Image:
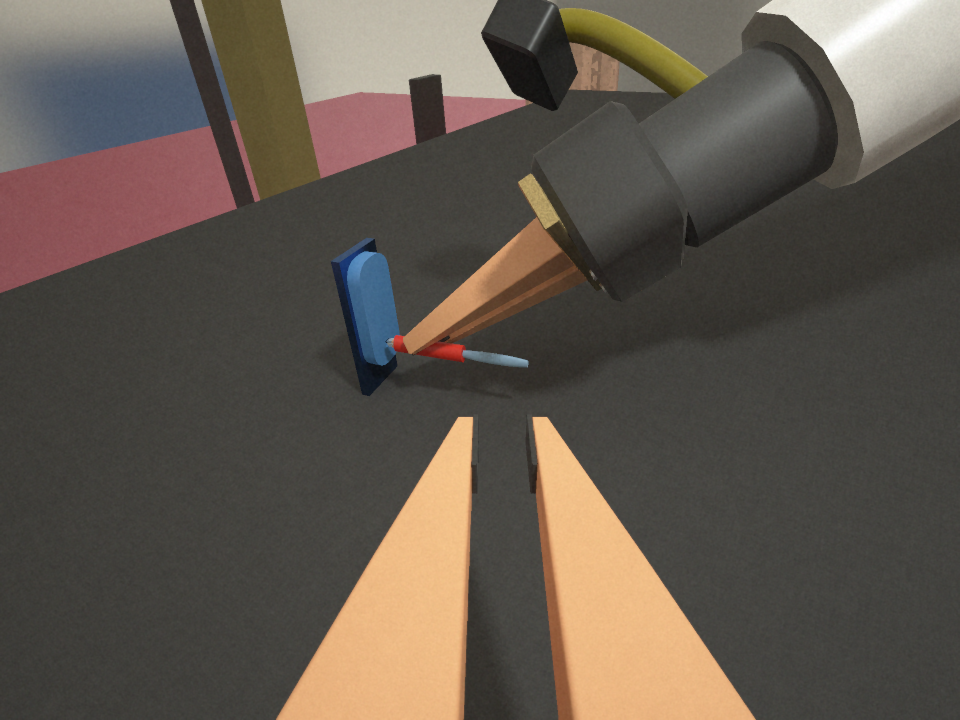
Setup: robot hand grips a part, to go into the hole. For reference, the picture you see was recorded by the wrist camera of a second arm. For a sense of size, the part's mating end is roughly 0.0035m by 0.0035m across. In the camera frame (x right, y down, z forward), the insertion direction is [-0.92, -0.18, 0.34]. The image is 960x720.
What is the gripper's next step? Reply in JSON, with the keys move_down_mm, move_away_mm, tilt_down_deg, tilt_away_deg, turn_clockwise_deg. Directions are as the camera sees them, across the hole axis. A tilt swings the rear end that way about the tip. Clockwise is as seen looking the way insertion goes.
{"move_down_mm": 0.4, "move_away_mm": 6.2, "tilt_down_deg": 2, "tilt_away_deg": -3, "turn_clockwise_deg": -7}
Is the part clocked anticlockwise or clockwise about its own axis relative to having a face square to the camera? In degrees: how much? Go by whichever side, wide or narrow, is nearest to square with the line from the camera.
Hard to tell from this view: somewhere between 15° anticlockwise and 82° anticlockwise. I'd look again from closer, or from another side.
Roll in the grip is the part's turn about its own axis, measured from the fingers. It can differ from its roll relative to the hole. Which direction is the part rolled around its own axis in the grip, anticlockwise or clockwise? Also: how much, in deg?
Unclear from this view: probably between 23° clockwise and 44° anticlockwise. I'd look again from closer, or from another side.
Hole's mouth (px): (387, 342)
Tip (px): (387, 341)
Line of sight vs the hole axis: 59°
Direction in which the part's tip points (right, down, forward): [-0.94, -0.15, 0.30]
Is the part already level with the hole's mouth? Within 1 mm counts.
No
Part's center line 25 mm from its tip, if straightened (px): (430, 350)
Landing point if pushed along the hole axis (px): (381, 340)
